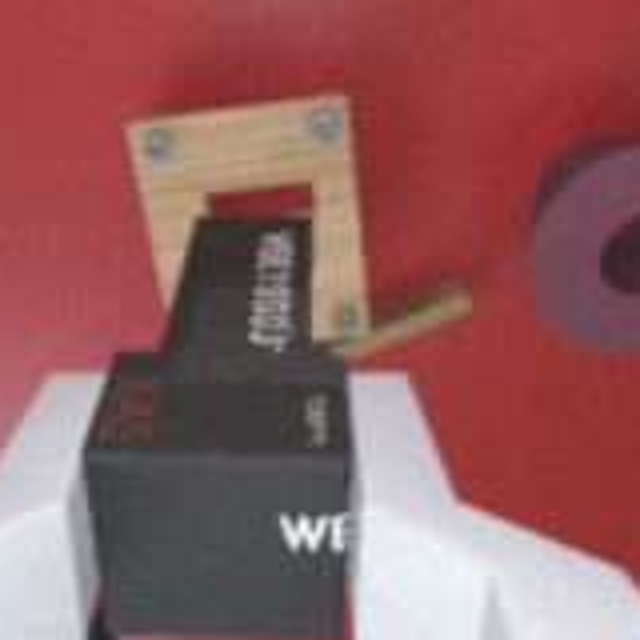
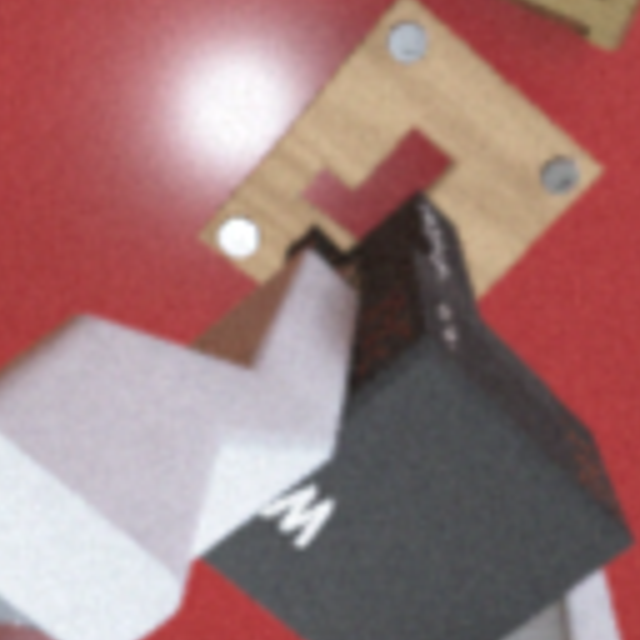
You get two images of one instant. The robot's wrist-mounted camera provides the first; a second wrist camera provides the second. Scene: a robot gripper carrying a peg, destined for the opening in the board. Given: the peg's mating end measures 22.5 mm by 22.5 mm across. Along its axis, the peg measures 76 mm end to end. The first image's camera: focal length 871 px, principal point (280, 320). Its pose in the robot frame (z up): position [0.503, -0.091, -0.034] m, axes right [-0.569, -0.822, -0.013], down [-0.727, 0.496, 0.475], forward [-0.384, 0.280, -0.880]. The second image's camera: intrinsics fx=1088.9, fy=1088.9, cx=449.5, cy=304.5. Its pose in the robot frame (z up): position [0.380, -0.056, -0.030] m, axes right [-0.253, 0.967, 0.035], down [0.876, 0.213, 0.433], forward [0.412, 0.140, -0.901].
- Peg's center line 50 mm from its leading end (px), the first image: (235, 425)
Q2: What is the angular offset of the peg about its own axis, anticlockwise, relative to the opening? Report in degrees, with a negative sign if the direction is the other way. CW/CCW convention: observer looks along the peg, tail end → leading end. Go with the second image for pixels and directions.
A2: -8
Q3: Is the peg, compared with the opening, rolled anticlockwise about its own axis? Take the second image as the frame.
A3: No
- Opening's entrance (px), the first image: (266, 238)
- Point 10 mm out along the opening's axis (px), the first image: (265, 256)
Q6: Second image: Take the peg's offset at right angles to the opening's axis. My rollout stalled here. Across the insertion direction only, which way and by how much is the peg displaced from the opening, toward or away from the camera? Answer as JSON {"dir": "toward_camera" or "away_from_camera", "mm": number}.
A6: {"dir": "away_from_camera", "mm": 3}
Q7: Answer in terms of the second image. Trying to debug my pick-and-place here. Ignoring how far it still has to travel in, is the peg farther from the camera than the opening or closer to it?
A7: Farther
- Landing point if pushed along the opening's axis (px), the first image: (258, 228)
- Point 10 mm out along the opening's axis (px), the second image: (390, 212)
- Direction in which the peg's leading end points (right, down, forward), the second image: [-0.09, -0.42, 0.91]
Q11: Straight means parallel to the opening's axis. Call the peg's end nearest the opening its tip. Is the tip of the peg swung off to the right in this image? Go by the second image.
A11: No.
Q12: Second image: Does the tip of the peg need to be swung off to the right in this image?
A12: Yes.
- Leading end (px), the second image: (385, 252)
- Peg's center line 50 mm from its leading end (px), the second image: (399, 410)
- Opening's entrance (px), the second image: (391, 192)
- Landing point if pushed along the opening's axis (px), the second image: (387, 207)
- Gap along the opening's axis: 21 mm
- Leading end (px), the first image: (255, 268)
